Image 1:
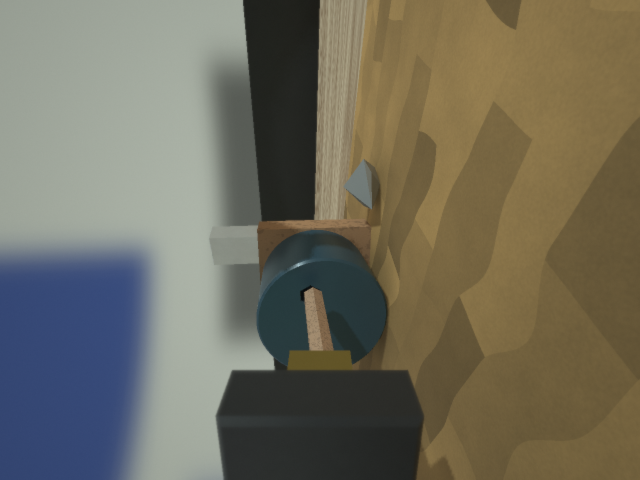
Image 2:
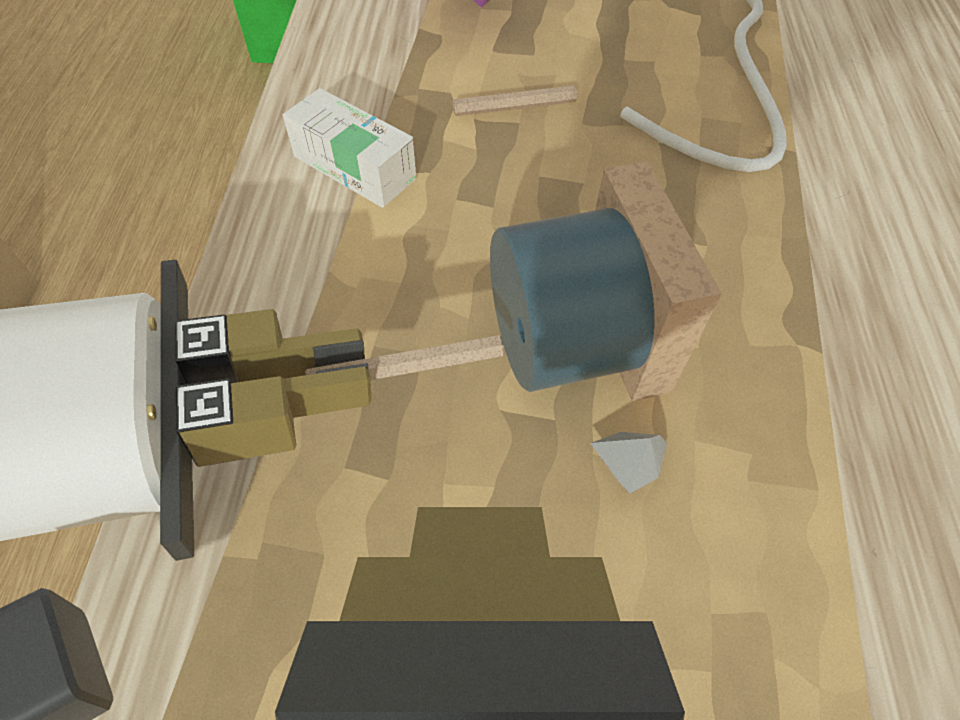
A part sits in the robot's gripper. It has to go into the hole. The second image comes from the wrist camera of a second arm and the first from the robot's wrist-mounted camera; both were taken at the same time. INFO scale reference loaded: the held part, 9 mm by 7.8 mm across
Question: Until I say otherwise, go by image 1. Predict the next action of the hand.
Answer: Shift the part 1.0 mm left and 4.7 mm away from the camera. Then slide it straight in.
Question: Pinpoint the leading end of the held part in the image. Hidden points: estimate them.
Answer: (312, 295)
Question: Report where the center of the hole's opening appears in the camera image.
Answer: (310, 295)
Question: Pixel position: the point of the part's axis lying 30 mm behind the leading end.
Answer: (319, 336)
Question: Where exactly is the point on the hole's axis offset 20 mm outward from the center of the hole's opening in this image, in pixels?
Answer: (314, 318)
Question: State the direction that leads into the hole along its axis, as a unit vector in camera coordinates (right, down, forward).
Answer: [-0.10, -0.32, 0.94]
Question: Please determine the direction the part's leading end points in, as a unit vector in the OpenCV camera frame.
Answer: [-0.10, -0.35, 0.93]
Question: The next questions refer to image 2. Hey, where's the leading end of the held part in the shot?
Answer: (502, 345)
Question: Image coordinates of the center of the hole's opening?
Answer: (520, 330)
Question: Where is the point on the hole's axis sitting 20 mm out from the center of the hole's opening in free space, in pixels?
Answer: (469, 340)
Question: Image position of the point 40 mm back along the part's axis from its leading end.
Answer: (395, 364)
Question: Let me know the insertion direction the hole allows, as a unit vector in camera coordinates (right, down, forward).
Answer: [0.97, -0.20, 0.14]
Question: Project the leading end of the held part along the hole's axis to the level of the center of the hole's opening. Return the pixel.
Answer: (524, 341)
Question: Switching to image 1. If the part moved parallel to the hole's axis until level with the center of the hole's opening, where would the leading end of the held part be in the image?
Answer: (311, 286)
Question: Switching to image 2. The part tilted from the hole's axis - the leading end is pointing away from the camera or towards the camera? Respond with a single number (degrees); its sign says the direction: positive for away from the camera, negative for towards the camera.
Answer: -1
